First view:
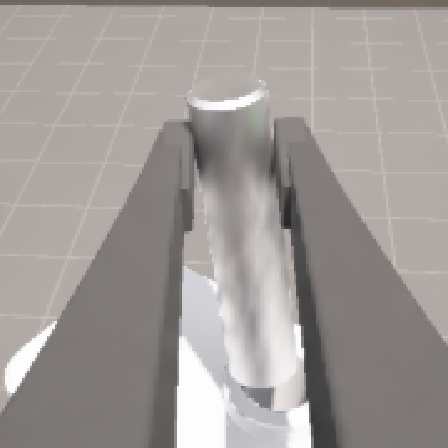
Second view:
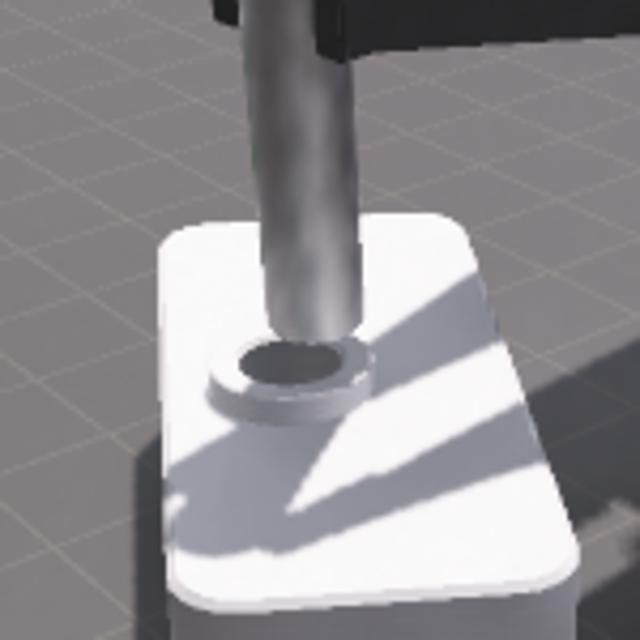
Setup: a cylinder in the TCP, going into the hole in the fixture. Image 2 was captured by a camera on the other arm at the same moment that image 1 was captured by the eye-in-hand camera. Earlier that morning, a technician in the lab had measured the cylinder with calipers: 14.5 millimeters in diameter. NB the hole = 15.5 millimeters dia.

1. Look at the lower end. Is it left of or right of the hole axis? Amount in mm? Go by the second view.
Right, 4.1 mm
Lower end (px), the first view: (264, 366)
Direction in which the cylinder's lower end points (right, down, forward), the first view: [0.13, 0.91, 0.40]
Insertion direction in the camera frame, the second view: [0.03, 0.85, 0.53]
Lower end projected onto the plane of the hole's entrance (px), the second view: (317, 360)
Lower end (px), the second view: (315, 321)
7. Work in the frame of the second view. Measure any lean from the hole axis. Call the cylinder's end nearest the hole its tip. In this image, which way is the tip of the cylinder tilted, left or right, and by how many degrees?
Right, 2 degrees
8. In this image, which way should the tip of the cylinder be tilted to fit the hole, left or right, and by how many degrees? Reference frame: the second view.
Left, 2 degrees
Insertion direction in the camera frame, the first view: [0.03, 0.86, 0.51]
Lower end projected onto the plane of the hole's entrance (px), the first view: (264, 387)
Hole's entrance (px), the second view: (289, 357)
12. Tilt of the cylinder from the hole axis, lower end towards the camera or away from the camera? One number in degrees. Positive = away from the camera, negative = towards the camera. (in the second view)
9
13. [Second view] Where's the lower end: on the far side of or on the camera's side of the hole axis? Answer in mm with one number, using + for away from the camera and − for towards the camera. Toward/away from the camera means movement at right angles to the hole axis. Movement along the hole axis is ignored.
-1.1
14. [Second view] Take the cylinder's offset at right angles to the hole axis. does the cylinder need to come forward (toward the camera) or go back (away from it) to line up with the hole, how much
back, 1.1 mm
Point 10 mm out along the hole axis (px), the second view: (287, 297)
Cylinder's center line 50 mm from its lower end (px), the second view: (294, 6)
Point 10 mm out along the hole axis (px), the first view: (280, 345)
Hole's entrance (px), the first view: (280, 377)
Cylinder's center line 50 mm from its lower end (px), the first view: (235, 155)
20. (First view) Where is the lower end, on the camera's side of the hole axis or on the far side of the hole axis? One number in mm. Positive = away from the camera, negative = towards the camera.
-2.5
